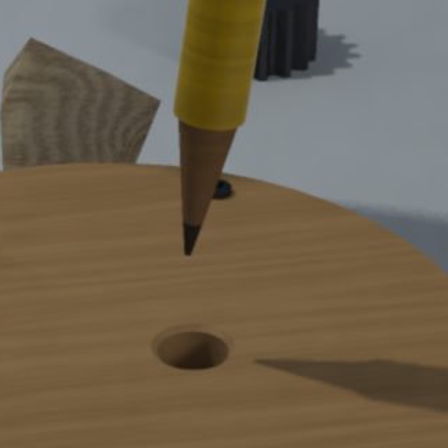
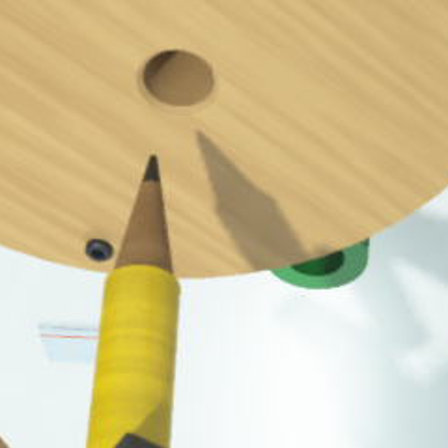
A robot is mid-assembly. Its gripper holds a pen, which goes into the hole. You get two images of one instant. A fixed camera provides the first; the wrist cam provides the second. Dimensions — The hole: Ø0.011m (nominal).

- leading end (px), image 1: [187, 254]
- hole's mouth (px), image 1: [192, 346]
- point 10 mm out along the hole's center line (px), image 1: [193, 290]
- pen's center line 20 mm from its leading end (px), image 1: [207, 129]
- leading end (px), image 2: [153, 156]
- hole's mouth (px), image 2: [177, 83]
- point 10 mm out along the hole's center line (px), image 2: [166, 128]
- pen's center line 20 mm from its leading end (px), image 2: [143, 272]
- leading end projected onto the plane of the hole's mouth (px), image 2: [171, 79]
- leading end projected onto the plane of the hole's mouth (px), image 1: [186, 347]
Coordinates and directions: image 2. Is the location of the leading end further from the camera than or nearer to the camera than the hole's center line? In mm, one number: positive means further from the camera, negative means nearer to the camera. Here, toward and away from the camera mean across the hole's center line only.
-0.4
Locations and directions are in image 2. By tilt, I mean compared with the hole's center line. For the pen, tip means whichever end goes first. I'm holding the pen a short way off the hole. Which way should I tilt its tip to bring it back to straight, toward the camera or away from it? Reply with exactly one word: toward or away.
away
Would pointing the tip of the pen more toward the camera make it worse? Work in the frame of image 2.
Yes
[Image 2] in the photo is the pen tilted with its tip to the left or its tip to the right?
left
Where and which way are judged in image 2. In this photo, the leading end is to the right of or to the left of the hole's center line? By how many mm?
1.0 mm left
